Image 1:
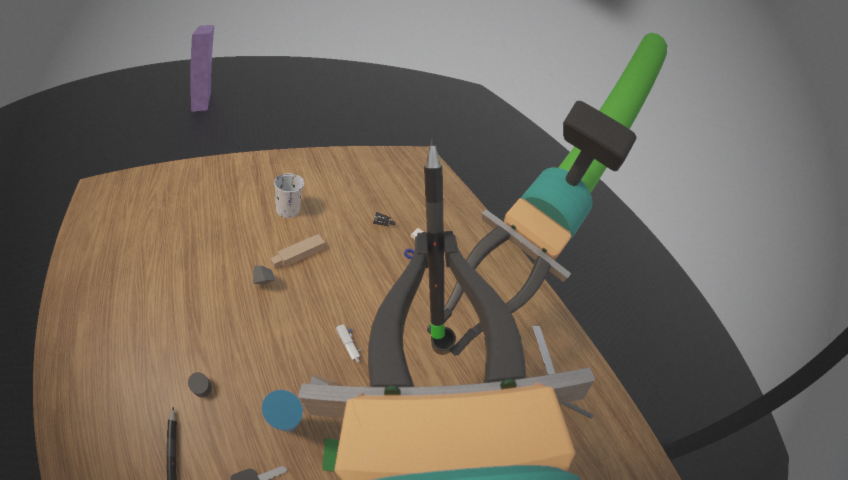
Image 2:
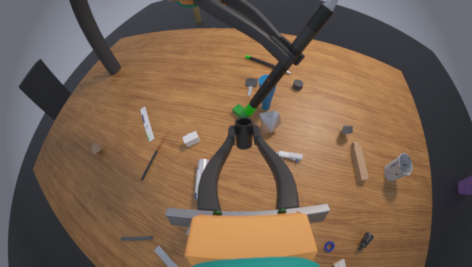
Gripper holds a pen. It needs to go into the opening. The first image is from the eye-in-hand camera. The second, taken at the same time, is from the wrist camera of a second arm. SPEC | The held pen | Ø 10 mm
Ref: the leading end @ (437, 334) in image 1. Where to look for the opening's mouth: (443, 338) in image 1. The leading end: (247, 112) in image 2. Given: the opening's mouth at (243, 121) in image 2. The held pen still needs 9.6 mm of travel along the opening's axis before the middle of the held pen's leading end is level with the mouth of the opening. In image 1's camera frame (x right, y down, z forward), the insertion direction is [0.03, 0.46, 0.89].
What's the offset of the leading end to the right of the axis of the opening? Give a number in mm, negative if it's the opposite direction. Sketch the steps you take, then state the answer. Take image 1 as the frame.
Leading end at (437, 334), opening at (443, 338)
Gap along the axis ≈ 9.6 mm
Pushed straight in, it lands at (437, 336)
Its miss has a component of 5.8 px to the left
Scale that way ≈ 1.3 px/mm
Offset = 5.8 / 1.3 = 4.5 mm
Answer: -4.5

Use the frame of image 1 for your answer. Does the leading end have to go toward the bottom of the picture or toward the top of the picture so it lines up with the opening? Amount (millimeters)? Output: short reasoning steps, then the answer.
Leading end at (437, 334), opening at (443, 338)
Gap along the axis ≈ 9.6 mm
Pushed straight in, it lands at (437, 336)
Its miss has a component of 1.7 px toward the top of the picture
Scale that way ≈ 1.26 px/mm
Offset = 1.7 / 1.26 = 1.3 mm
Answer: 1.3 mm down

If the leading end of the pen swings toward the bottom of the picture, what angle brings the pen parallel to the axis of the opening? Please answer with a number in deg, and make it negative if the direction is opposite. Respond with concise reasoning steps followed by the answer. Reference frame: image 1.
Leading end at (437, 334)
50 mm back along its center line: (436, 280)
If it were straight, that would be at (438, 320)
The difference has a component of 44.5 px toward the top of the picture
At about 1.55 px/mm, that's 44.5 / 1.55 = 28.7 mm
Its back end leans asin(28.7 / 50) = 35° that way, so its leading end points toward the bottom of the picture
Answer: -35

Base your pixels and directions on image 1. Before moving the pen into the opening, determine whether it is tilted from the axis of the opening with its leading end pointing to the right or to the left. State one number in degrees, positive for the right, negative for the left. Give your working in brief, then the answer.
Leading end at (437, 334)
50 mm back along its center line: (436, 280)
If it were straight, that would be at (438, 320)
The difference has a component of 1.3 px to the left
At about 1.63 px/mm, that's 1.3 / 1.63 = 0.8 mm
Its back end leans asin(0.8 / 50) = 1° that way, so its leading end points to the right
Answer: 1
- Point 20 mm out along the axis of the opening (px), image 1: (444, 334)
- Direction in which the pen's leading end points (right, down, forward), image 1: [0.04, 0.89, 0.46]
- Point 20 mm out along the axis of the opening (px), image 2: (243, 104)
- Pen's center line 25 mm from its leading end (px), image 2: (259, 97)
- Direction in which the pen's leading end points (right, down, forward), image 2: [-0.37, 0.47, 0.80]
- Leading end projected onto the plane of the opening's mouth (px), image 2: (247, 120)
